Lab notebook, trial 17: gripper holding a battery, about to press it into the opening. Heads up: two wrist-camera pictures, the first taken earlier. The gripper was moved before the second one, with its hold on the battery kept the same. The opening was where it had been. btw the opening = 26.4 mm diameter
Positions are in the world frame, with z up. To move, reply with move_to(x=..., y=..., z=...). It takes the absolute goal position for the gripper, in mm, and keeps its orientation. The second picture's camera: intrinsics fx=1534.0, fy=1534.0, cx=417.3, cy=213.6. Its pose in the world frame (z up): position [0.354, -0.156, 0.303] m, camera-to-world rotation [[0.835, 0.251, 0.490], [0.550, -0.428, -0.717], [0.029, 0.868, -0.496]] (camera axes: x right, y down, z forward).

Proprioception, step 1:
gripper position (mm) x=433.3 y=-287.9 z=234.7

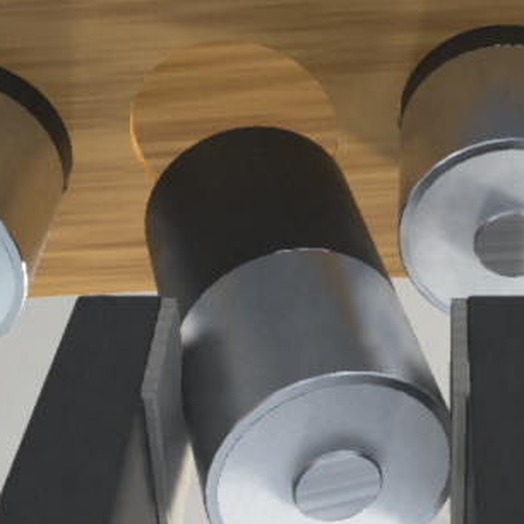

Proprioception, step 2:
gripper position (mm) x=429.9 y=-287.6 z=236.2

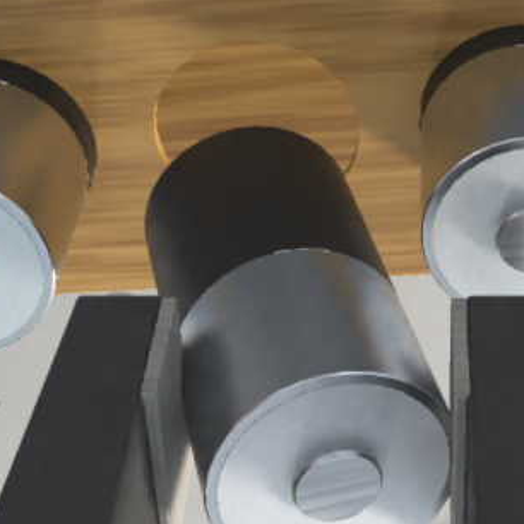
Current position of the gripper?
x=429.9 y=-287.6 z=236.2
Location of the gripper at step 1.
x=433.3 y=-287.9 z=234.7
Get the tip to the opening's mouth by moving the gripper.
move_to(x=430.4, y=-287.1, z=223.8)
